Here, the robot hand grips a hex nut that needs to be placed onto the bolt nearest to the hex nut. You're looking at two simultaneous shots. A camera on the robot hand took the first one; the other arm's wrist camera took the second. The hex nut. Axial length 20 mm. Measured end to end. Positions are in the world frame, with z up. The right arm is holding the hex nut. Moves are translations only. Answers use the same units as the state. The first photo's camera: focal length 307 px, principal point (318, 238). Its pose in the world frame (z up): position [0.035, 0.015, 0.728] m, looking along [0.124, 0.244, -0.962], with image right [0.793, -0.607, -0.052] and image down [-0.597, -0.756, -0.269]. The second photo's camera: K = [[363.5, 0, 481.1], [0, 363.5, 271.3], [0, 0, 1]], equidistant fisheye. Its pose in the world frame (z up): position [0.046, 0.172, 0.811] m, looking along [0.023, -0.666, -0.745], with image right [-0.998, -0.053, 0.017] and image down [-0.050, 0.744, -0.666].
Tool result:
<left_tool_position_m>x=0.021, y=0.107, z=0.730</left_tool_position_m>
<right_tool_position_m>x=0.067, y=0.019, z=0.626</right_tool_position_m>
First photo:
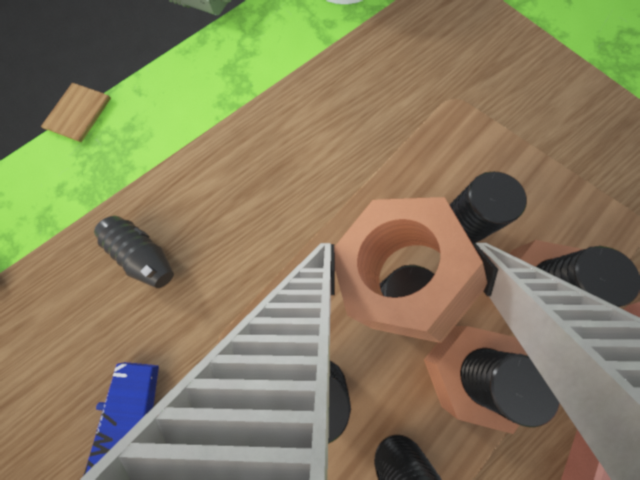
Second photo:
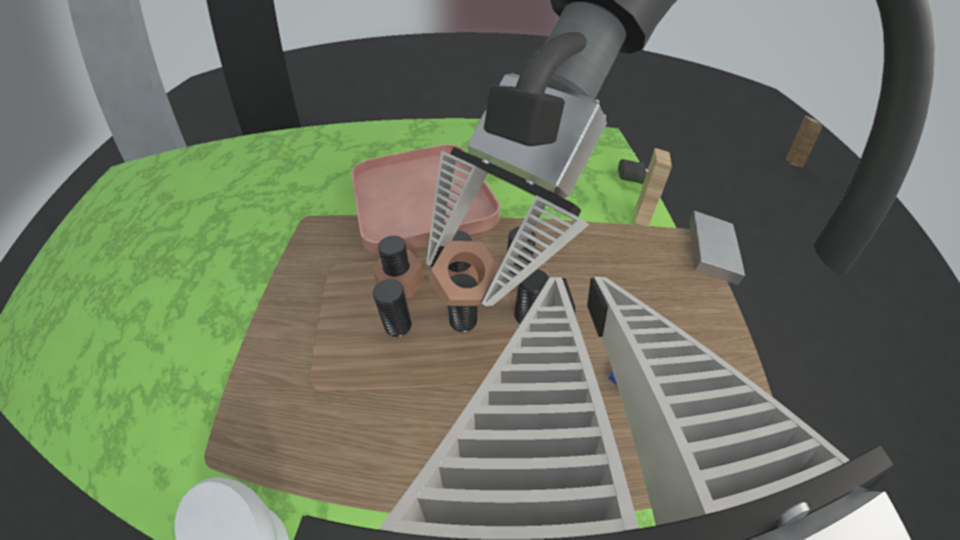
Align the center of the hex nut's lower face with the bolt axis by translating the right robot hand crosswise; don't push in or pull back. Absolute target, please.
x=0.067, y=0.014, z=0.626

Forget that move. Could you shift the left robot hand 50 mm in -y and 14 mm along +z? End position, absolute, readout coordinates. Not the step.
x=0.021, y=0.057, z=0.744
